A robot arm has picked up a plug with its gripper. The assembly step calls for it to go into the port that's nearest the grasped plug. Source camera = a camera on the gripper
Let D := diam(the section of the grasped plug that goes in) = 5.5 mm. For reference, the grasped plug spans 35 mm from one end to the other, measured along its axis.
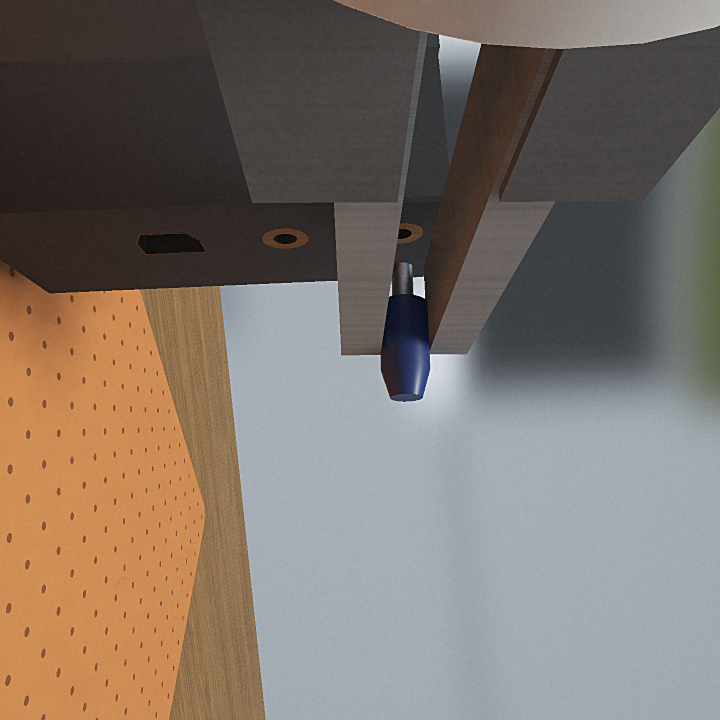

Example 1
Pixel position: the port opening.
(400, 234)
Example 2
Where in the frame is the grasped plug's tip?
(401, 264)
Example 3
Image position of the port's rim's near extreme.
(399, 228)
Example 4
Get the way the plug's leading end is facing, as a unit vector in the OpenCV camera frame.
[-0.01, -0.95, 0.31]
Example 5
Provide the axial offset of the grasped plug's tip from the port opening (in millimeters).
8.1
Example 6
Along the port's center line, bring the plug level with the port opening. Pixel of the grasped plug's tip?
(399, 235)
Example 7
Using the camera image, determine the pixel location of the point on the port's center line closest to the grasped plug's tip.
(402, 263)
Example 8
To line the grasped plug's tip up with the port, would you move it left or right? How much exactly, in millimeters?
0.1 mm right
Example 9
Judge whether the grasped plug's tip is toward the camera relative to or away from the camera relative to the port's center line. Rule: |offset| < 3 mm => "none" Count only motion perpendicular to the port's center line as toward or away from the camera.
none
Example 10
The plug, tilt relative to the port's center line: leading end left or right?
Right
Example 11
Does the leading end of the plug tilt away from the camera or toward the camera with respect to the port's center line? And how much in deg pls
4.7° away
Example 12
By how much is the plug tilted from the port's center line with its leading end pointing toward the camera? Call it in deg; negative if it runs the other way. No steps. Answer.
-4.7
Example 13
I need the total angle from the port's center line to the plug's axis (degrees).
5.1
